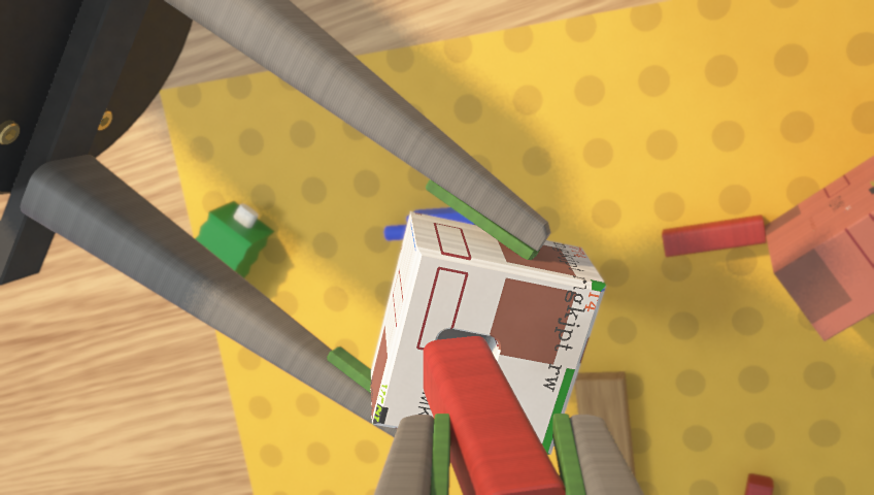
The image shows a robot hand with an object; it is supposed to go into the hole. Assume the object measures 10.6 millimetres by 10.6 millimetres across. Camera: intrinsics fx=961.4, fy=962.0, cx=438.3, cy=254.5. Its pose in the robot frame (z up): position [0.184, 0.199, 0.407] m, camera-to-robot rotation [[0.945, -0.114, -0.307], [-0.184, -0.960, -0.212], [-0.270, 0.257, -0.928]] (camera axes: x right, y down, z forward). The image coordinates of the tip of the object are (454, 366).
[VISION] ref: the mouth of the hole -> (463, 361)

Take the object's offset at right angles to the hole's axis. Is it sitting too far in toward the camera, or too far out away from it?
Too far in toward the camera
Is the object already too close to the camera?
Yes
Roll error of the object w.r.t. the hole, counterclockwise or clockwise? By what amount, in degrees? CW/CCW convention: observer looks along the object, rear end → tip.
14.6° counterclockwise
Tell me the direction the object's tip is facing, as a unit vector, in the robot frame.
[-0.43, 0.21, -0.88]
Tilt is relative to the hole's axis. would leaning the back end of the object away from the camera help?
no
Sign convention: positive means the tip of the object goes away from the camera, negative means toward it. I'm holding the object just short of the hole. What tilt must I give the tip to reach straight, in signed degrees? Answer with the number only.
3.7
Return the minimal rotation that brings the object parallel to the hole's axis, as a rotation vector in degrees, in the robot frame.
[-4, -6, 0]
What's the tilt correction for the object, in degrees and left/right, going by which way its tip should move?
6.4° right
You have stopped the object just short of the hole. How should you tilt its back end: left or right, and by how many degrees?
Left, 6.4°
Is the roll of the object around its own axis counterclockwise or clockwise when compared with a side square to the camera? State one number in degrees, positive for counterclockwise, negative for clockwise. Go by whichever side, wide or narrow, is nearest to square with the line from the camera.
-21.3
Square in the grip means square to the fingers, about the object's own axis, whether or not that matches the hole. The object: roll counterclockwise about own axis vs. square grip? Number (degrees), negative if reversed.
-0.5
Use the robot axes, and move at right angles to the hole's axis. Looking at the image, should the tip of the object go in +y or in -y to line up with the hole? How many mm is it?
5.0 mm -y
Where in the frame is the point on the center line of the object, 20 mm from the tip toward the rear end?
(485, 434)
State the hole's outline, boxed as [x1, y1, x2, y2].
[425, 327, 501, 393]
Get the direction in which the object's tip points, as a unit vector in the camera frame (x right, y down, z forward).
[-0.21, -0.38, 0.90]
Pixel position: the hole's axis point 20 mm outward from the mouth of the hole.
(477, 419)
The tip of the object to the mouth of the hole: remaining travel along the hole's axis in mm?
10.8 mm
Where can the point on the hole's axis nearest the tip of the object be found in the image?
(470, 391)
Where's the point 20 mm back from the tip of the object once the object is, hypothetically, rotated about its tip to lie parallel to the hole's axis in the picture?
(469, 430)
